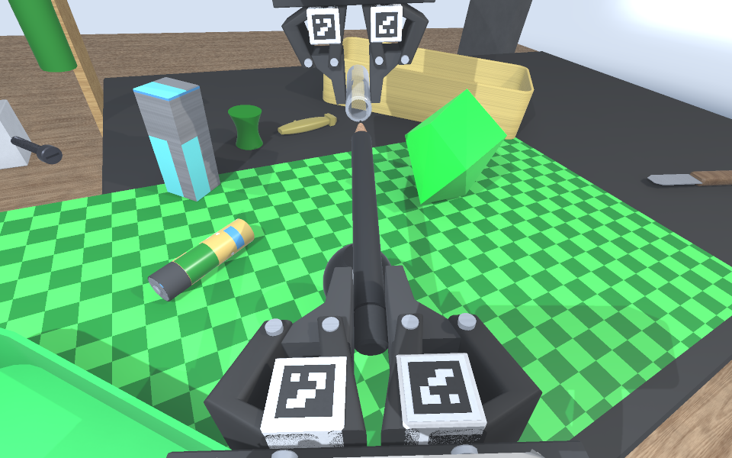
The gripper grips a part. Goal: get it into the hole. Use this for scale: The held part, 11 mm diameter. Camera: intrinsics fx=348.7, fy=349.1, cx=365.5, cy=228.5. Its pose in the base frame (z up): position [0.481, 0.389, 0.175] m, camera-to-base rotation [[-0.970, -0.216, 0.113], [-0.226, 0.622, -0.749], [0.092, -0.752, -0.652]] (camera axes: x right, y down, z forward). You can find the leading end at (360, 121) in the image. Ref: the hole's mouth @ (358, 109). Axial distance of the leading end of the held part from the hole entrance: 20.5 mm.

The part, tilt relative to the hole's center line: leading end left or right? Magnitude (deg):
Left, 1 deg
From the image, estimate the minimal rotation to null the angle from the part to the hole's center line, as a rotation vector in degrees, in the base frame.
[6, 1, -1]
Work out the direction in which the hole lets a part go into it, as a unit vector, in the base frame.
[0.25, -0.97, 0.00]
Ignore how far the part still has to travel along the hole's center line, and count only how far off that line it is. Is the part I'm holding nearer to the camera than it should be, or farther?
It's nearer than it should be.
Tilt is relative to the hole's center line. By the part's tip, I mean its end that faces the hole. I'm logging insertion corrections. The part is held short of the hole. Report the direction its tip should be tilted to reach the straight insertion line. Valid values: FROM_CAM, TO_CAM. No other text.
FROM_CAM
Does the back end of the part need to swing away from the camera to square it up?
No
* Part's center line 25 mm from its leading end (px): (361, 145)
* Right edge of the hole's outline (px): (368, 109)
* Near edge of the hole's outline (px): (358, 99)
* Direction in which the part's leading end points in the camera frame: [-0.04, -0.73, 0.68]
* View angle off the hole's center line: 22 deg
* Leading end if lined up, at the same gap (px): (358, 123)
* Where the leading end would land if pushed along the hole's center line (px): (360, 107)
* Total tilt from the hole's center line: 6 deg
